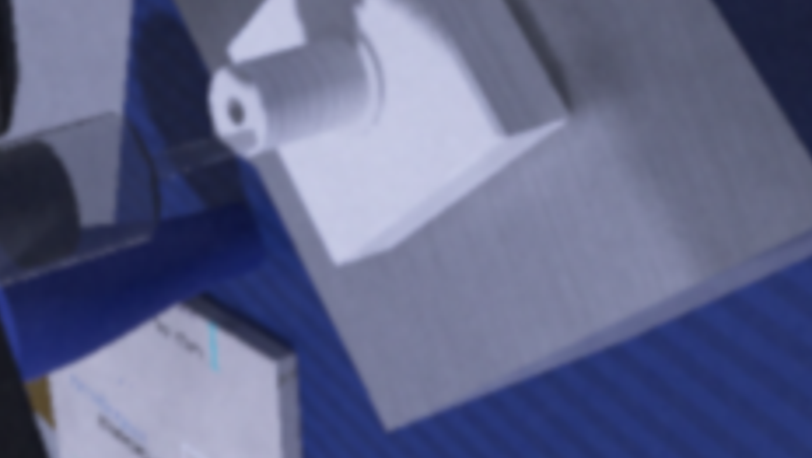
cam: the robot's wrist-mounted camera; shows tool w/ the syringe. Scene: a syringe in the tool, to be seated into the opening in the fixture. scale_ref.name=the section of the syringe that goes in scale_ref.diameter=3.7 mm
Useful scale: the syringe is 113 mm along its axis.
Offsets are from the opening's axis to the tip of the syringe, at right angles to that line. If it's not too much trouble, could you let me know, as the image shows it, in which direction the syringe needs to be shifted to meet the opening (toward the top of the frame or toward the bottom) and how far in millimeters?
Toward the top of the frame, 4 mm

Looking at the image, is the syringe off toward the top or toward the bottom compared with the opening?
It's off toward the bottom of the image.

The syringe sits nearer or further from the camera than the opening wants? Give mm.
Nearer, 8 mm.

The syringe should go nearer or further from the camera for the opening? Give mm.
Further, 8 mm.

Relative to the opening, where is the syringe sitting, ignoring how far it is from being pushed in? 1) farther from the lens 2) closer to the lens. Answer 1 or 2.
2
